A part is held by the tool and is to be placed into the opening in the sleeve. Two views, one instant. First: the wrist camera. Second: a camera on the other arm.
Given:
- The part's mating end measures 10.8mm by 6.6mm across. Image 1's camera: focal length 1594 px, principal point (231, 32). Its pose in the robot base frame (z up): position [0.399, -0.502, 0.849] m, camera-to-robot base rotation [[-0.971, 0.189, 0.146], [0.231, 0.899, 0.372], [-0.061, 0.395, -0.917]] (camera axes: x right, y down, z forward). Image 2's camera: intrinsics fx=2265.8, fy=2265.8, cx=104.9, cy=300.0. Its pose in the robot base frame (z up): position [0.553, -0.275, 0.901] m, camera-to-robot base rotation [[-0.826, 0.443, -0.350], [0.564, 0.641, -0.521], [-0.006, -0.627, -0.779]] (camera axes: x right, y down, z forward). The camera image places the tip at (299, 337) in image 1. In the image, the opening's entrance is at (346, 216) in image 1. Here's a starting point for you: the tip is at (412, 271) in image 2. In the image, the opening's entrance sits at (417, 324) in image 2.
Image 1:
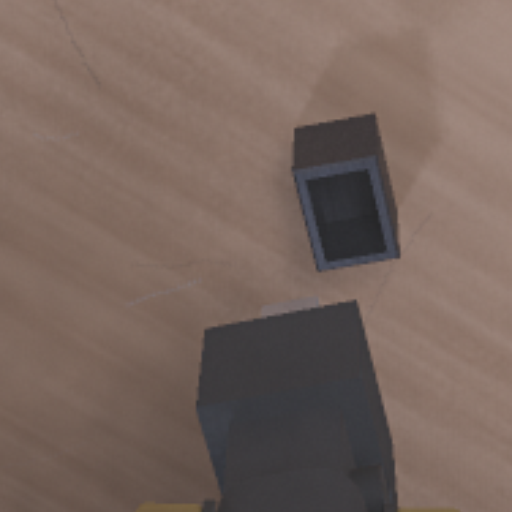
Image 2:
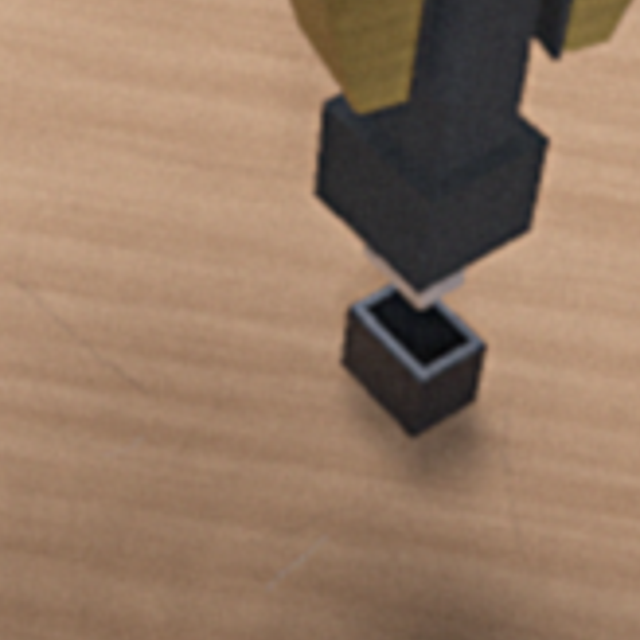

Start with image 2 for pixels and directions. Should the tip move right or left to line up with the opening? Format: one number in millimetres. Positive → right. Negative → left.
1.6
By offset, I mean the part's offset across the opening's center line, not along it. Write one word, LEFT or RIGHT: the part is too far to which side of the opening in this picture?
LEFT
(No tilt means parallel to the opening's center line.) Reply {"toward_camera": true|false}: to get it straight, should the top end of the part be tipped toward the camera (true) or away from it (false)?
{"toward_camera": true}
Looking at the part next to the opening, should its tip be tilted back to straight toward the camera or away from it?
Its tip should be tilted back away from the camera.
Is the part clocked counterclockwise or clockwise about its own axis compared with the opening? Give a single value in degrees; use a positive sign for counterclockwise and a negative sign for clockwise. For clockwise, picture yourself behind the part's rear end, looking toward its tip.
1
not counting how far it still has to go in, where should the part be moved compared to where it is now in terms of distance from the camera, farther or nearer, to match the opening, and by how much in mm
farther, 7.6 mm
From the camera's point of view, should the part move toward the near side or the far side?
Toward the far side.
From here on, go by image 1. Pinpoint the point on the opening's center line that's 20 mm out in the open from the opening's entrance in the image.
(347, 302)
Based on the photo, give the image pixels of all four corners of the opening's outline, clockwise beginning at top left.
(305, 180), (368, 168), (387, 252), (325, 262)
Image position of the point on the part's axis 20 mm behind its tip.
(299, 439)
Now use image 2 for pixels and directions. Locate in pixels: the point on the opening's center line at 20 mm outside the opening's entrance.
(433, 222)
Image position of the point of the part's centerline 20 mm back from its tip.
(430, 153)
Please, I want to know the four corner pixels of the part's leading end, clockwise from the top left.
(365, 256), (405, 234), (460, 286), (420, 309)
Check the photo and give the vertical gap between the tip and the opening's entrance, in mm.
19.3
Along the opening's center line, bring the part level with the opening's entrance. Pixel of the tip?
(397, 368)
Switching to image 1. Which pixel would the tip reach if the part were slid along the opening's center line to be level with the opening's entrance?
(303, 252)
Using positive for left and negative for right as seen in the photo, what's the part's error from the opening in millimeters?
+5.5 mm
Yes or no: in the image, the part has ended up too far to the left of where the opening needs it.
Yes
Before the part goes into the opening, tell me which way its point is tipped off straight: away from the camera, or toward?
Away
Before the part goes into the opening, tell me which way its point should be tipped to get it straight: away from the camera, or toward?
Toward
